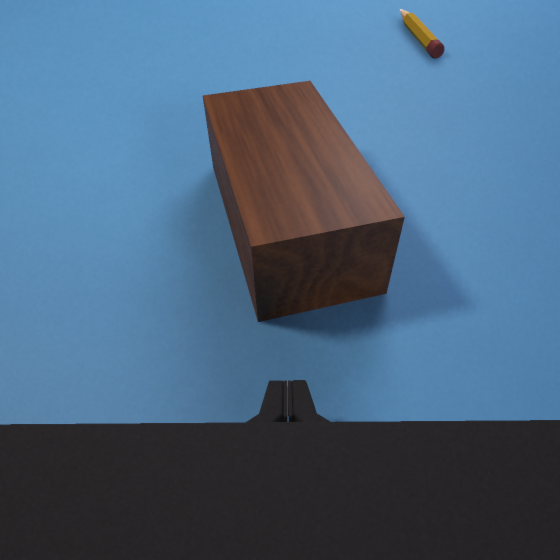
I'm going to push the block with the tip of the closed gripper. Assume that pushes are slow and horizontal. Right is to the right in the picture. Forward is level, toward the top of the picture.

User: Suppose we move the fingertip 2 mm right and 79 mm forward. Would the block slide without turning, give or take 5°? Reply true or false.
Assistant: true

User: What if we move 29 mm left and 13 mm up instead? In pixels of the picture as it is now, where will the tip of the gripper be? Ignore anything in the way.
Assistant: (186, 379)

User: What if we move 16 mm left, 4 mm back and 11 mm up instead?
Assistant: (230, 394)

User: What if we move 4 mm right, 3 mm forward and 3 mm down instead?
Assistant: (300, 395)

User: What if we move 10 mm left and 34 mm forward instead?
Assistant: (259, 313)

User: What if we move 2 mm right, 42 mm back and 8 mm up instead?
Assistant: (297, 547)

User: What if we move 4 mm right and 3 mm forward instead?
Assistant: (300, 392)
